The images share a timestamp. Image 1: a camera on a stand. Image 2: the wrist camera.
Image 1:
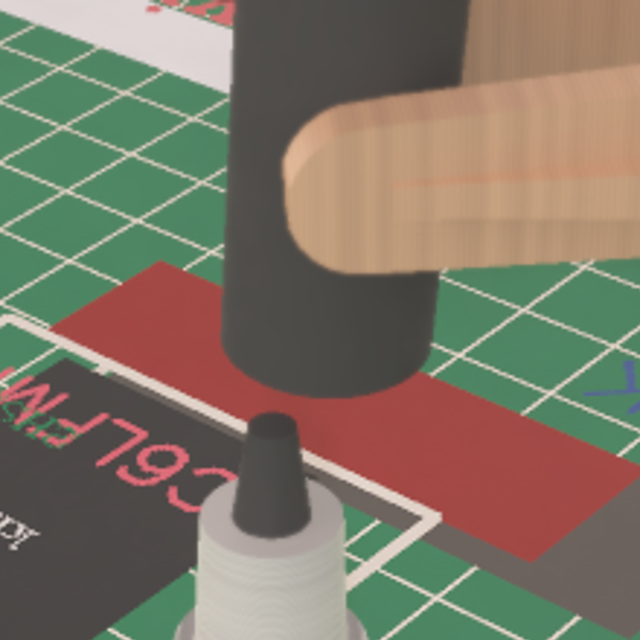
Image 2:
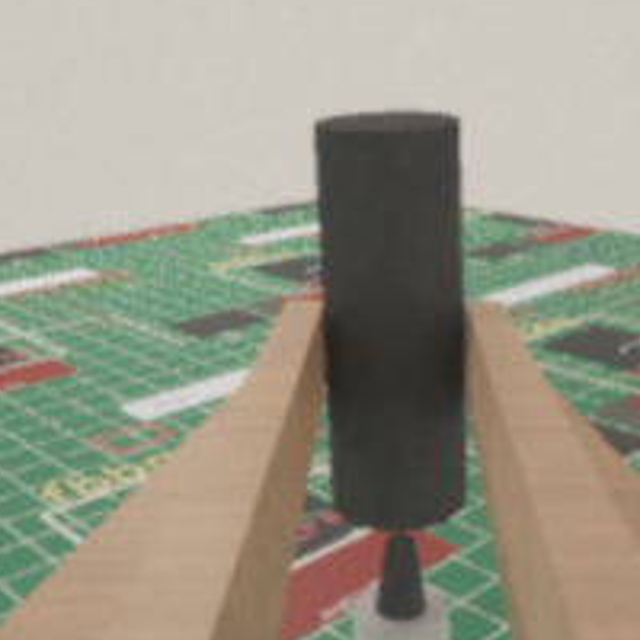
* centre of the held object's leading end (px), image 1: (325, 340)
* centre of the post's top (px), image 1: (272, 425)
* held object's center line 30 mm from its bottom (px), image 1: (348, 34)
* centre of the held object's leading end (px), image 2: (399, 497)
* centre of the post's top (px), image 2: (400, 541)
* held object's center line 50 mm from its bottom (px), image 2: (387, 144)
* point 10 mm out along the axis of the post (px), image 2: (400, 476)
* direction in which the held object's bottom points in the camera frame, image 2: [0.03, 0.98, 0.20]
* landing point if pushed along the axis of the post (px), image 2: (400, 557)
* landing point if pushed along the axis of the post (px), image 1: (323, 423)
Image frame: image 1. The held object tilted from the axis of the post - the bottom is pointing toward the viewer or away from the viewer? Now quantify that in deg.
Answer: away, 1°
